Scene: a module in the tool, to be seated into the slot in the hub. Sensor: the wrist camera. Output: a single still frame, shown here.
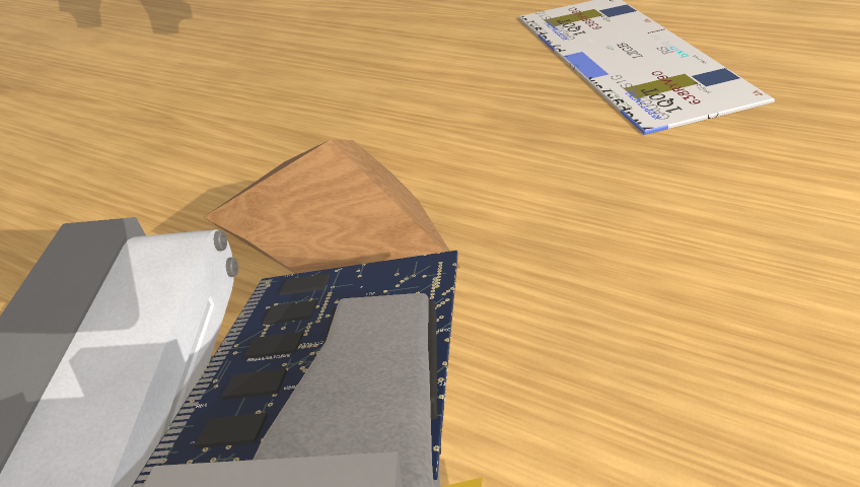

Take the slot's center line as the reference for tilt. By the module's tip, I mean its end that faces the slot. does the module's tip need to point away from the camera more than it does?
no

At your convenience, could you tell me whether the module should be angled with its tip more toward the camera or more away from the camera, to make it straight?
Toward

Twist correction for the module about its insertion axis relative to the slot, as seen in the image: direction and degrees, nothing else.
counterclockwise 14°

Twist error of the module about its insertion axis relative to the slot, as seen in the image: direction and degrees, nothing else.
clockwise 14°

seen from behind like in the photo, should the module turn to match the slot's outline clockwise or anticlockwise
anticlockwise

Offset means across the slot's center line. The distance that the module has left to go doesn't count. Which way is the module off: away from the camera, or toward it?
away

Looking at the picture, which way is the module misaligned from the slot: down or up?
Up

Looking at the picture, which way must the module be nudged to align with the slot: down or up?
Down

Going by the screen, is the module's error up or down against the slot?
The error is up on the screen.

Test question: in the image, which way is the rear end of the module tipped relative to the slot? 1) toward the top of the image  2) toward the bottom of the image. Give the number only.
1

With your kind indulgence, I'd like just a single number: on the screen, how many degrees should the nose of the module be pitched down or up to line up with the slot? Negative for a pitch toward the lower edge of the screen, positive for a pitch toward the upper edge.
+2°
